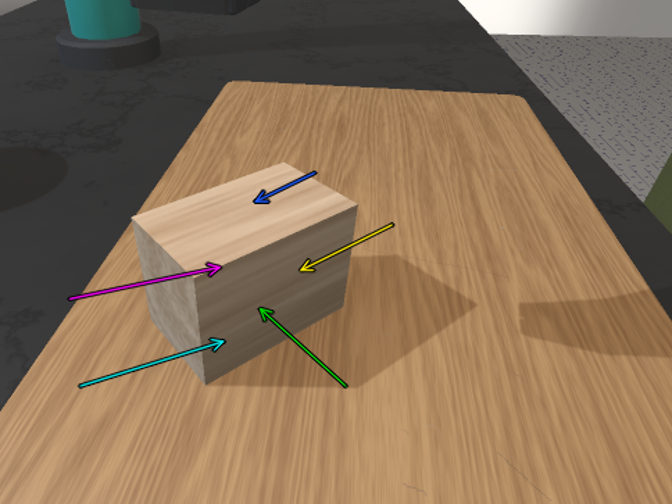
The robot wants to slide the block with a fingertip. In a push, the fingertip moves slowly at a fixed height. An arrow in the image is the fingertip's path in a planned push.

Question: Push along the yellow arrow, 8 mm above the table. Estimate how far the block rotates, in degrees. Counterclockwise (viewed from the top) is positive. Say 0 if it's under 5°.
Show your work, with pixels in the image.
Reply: The push goes from [392, 224] to [301, 270].
In the image, it goes mostly left.
The center of mass is at [247, 266]. Projected to the push's height, it's at [248, 297].
The push's line passes through the center of mass.
Pushing left, through the center of mass, slides it with almost no turn.
Answer: 0
